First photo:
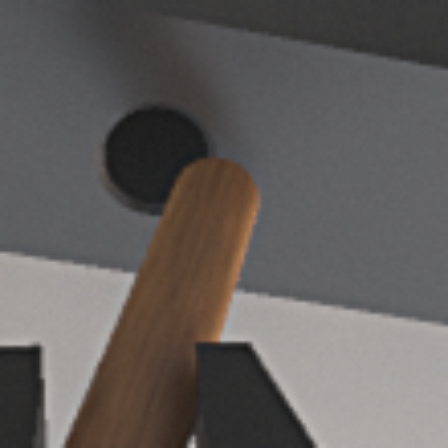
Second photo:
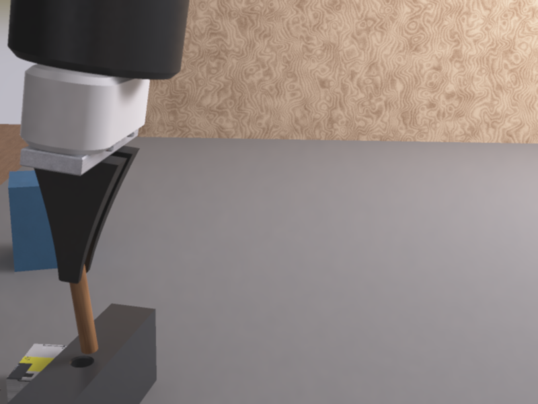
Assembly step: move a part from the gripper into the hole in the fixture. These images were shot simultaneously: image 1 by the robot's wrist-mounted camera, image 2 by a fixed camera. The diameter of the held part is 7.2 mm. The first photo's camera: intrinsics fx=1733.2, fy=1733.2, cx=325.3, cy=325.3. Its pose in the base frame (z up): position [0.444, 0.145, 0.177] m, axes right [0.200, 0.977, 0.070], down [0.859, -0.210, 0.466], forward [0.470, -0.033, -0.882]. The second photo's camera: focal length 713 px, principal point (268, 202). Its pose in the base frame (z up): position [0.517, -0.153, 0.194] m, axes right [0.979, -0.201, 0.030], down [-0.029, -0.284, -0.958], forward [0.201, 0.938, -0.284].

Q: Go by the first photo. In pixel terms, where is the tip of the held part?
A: (216, 198)
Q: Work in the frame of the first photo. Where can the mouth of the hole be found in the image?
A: (156, 159)
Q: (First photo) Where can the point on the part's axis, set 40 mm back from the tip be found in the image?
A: (138, 415)
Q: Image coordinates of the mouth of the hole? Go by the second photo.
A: (81, 361)
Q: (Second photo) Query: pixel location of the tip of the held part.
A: (89, 349)
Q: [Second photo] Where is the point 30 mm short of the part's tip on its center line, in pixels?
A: (79, 289)
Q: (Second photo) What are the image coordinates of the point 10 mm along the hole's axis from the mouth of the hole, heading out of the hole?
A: (80, 340)
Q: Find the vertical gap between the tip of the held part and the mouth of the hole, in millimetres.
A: 3.3 mm
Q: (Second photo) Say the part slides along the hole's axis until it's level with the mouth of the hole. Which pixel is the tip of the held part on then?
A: (89, 356)
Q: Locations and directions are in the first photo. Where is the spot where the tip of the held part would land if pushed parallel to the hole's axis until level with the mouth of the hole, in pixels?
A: (215, 182)
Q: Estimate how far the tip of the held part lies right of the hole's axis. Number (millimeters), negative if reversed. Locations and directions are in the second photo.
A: 3.5
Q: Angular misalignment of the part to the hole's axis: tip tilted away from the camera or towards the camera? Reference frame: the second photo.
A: away
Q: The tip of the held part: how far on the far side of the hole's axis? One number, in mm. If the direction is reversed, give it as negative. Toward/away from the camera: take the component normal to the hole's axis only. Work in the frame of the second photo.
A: 4.2
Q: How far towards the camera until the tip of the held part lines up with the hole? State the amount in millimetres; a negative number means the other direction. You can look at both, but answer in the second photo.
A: 4.2
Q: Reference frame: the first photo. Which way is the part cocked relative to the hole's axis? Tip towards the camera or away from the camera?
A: away
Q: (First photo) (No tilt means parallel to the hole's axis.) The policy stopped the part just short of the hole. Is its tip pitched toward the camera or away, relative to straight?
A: Its tip is pitched away from the camera.
